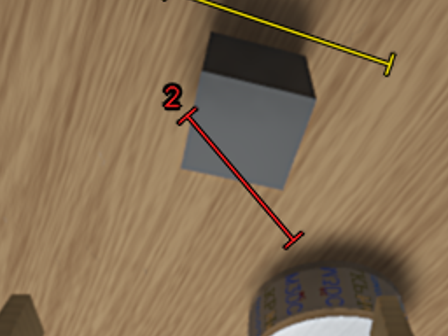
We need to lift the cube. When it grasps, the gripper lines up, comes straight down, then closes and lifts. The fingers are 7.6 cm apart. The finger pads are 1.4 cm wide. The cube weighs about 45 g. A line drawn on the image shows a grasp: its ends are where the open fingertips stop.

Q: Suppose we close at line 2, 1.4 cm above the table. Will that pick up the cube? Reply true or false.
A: false
